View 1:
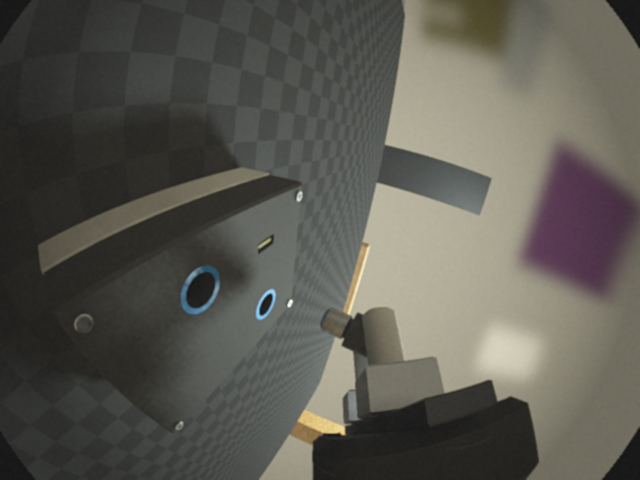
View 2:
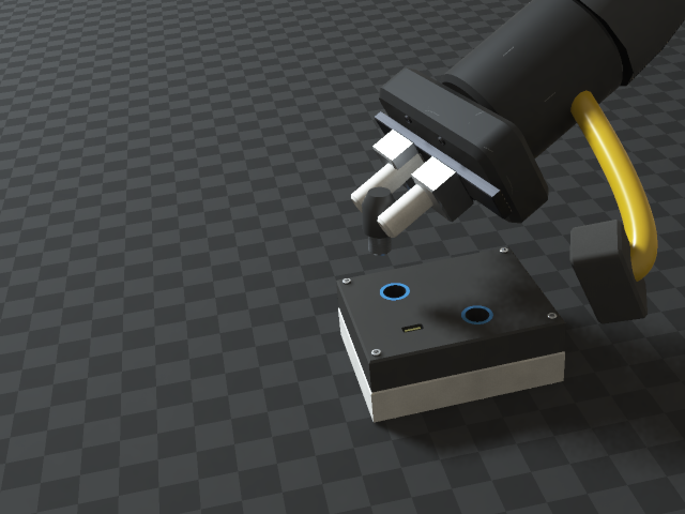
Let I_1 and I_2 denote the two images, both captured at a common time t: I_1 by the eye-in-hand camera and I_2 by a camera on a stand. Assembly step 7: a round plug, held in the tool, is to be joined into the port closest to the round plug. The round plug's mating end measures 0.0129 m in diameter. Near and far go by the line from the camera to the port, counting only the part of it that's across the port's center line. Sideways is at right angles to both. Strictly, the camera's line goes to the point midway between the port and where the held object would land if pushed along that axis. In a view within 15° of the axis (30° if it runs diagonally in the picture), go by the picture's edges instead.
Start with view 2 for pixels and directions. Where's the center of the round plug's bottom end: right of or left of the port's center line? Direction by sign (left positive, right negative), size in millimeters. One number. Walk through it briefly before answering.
Tip at (379, 251), port at (394, 291)
Gap along the axis ≈ 29.6 mm
Pushed straight in, it lands at (383, 295)
Its miss has a component of 11.8 px left
Scale that way ≈ 1.74 px/mm
Offset = 11.8 / 1.74 = 6.8 mm
Answer: 6.8
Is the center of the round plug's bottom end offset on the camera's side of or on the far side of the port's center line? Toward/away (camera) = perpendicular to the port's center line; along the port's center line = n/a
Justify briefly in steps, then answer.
View 2: tip at (379, 251), port at (394, 291)
View 1: tip at (324, 317), port at (266, 304)
Let g be the gap along the axis, d the offset away from view 2's camera, and s the offset to the right in view 2
s ≈ -6.8 mm
In view 2 it looks 22.6 mm out along the axis: 0.82 g + 0.57 d = 22.6
In view 1 it looks -6.7 mm across the axis (down is positive): 0.78 d + 0.63 s = -6.7
Solving: g = 29.7 mm, d = -3.1 mm
Answer: camera's side
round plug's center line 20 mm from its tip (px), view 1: (361, 334)
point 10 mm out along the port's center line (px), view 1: (282, 312)
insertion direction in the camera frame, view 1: [-0.90, -0.31, 0.31]
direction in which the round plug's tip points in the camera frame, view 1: [-0.87, -0.34, 0.35]
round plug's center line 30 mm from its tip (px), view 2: (379, 203)
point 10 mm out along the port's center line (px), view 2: (393, 277)
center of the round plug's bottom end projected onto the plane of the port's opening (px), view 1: (273, 294)
